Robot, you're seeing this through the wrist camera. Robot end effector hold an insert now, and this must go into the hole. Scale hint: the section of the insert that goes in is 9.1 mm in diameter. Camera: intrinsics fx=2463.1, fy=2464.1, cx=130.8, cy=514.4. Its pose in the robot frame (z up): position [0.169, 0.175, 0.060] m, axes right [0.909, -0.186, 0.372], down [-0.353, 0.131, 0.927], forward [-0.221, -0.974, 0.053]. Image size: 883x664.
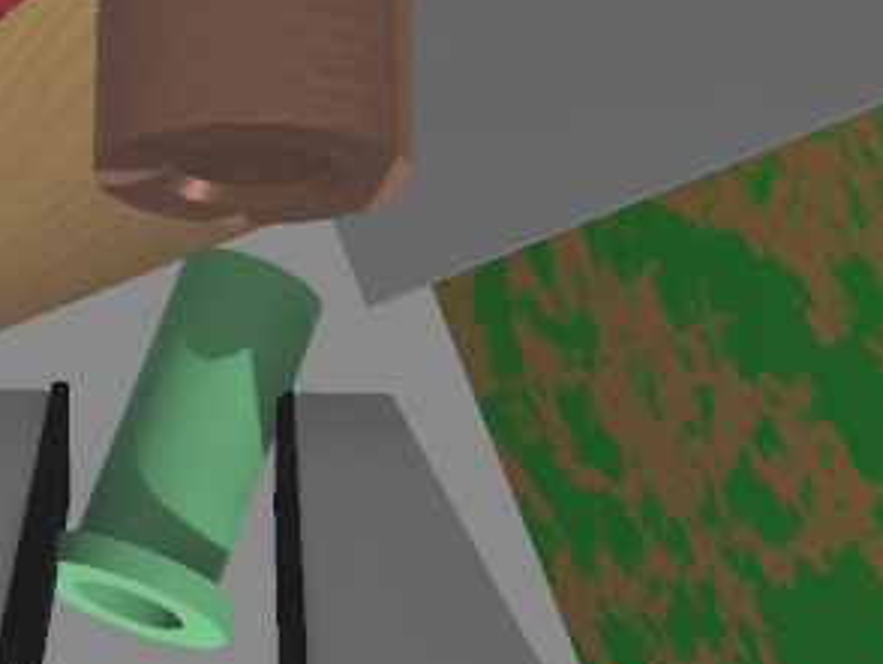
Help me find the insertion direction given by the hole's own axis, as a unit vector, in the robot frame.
[0.33, -0.31, -0.89]
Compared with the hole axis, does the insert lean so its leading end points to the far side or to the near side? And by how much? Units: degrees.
7° to the far side
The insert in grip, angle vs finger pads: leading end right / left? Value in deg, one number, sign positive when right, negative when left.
19
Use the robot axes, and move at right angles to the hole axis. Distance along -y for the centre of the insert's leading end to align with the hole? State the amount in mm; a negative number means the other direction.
2.3
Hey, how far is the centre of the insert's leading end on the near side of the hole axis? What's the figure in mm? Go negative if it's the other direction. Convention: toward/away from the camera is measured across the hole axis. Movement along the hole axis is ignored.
2.4
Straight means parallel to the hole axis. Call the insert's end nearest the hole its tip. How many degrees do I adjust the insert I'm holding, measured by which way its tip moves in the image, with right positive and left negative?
-19°
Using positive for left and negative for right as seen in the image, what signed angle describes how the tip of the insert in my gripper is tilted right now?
-19°
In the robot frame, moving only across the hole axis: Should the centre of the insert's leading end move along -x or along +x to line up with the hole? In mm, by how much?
0.7 mm -x
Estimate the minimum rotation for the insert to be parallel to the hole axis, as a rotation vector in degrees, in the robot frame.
[11, 17, -2]
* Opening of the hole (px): [252, 176]
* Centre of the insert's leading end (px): [253, 285]
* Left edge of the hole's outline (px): [172, 176]
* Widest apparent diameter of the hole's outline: 160 px
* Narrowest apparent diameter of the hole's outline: 51 px
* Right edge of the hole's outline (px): [332, 177]
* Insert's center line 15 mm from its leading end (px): [168, 502]
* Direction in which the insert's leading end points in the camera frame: [0.35, -0.90, 0.27]
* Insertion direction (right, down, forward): [0.02, -0.98, 0.18]
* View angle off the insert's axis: 69°
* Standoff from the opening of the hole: 7.8 mm
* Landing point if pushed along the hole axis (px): [254, 164]
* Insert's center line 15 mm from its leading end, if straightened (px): [249, 524]
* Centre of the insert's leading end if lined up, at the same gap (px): [250, 295]
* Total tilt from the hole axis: 20°
